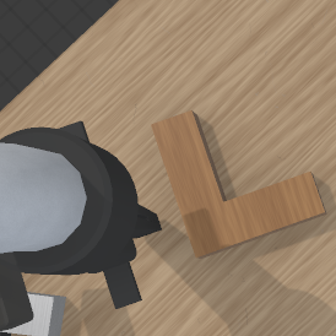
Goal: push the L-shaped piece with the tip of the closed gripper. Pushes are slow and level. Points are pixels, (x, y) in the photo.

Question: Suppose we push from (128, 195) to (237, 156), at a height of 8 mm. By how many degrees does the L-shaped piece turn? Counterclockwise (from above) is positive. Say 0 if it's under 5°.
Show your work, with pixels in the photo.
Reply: In the photo, it goes mostly right.
The center of mass is at (227, 194).
The push's line passes above the center of mass.
Pushing right, above the center of mass, turns it clockwise.
Answer: -33
